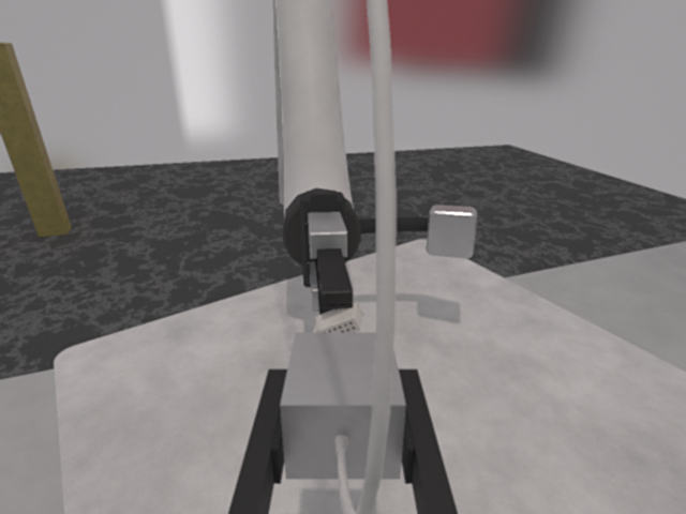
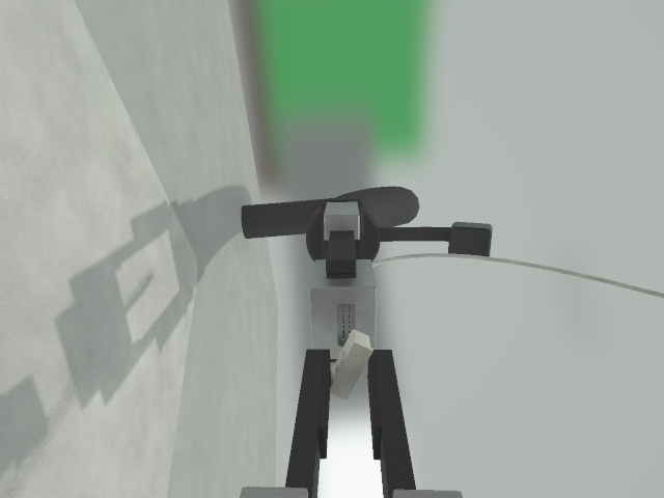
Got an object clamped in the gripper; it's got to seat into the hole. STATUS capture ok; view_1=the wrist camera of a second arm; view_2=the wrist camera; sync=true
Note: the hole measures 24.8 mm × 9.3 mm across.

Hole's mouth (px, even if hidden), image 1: (341, 360)
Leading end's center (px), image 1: (336, 331)
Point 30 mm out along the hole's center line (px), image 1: (341, 325)
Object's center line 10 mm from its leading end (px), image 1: (338, 321)
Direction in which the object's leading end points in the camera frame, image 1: [-0.10, 0.37, -0.92]
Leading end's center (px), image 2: (349, 353)
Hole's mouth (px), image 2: (346, 325)
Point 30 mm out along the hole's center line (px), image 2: (346, 358)
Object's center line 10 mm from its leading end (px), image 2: (350, 364)
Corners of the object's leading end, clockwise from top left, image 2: (352, 328), (369, 336), (346, 378), (330, 371)
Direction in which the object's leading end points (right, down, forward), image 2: [0.03, -0.19, 0.98]
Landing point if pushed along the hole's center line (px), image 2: (349, 330)
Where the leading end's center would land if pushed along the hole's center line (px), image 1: (335, 358)

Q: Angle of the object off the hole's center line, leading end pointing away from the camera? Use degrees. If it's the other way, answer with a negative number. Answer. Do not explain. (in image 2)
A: 6.0

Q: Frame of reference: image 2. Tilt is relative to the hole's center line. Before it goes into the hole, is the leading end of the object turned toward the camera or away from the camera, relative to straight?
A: away

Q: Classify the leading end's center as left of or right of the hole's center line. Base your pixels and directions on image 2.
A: Right

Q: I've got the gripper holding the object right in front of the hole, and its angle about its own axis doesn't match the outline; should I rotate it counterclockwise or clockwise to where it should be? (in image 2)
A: Rotate it 26.5° counterclockwise.

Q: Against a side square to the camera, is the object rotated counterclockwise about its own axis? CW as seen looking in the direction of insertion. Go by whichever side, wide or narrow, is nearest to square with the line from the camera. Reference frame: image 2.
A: No

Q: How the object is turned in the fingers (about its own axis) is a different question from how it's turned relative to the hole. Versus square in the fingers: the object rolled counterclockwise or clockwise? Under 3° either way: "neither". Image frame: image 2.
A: Clockwise

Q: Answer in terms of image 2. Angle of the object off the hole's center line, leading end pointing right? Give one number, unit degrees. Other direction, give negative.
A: -0.4

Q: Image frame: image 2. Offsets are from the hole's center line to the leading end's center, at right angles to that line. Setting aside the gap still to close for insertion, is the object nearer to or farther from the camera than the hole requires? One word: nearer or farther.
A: farther

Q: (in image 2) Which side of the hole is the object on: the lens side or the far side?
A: the far side

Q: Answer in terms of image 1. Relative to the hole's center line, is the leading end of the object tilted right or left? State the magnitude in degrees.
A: 6.0° left

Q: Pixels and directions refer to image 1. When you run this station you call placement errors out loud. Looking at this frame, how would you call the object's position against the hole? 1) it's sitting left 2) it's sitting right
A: 1

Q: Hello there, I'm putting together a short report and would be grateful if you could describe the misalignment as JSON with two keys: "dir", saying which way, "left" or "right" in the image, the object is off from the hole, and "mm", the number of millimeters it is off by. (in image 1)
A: {"dir": "left", "mm": 2.9}
